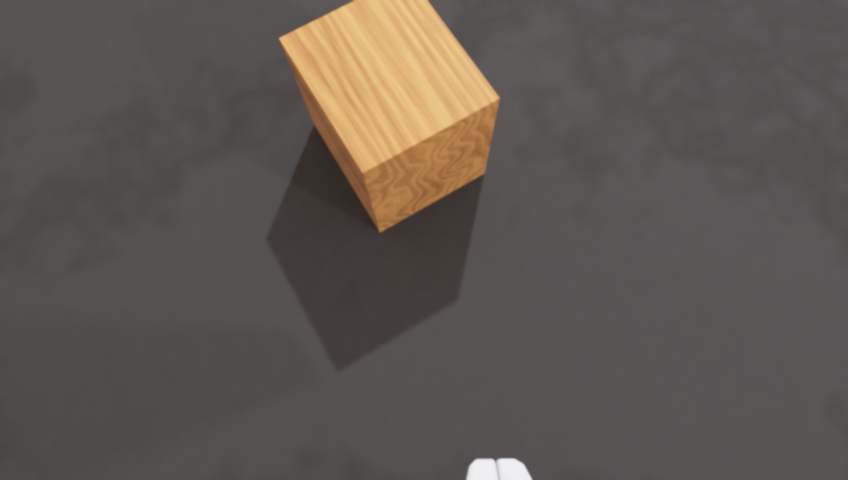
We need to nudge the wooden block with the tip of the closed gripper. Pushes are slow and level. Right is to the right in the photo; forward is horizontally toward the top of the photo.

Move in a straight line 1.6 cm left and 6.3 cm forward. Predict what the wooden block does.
It slides along with almost no turn.
